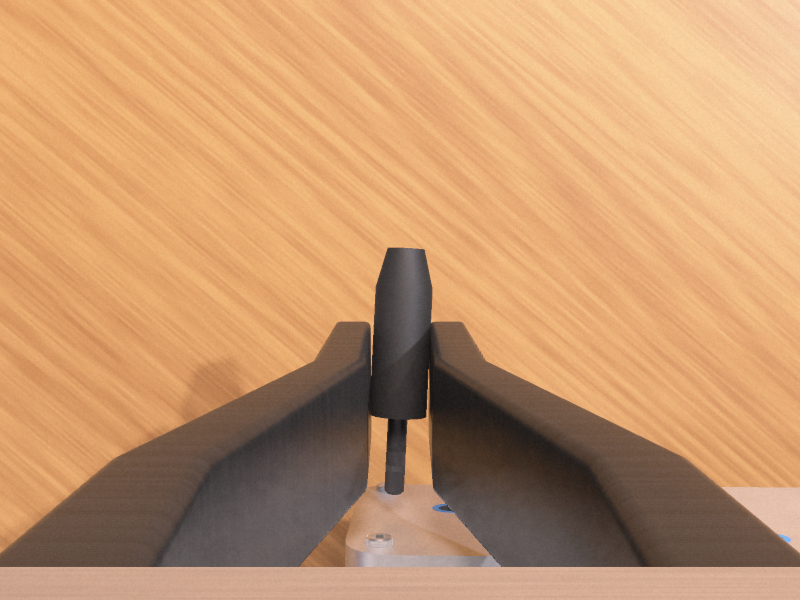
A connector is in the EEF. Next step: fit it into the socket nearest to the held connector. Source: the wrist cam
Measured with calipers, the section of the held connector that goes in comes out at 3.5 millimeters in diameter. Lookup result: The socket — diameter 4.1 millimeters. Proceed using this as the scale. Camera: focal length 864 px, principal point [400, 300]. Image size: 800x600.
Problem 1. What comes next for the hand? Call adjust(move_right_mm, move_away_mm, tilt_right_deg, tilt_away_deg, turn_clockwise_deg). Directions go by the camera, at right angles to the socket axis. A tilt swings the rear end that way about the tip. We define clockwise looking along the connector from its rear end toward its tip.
adjust(10.1, 3.9, -3, 0, 0)

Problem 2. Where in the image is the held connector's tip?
[394, 493]

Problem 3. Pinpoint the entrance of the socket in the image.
[449, 508]

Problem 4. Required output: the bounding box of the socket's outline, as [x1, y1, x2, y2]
[438, 505, 460, 511]

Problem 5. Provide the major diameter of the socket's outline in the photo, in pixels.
22

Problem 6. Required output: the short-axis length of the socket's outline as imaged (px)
6

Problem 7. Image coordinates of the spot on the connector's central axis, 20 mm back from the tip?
[399, 381]

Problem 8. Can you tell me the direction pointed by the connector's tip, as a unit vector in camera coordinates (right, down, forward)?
[-0.05, 1.00, 0.01]

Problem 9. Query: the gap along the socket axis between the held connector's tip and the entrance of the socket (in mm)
3.6

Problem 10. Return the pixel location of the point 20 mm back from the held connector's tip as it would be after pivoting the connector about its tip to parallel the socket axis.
[394, 381]

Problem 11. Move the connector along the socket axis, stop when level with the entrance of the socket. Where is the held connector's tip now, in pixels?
[393, 513]
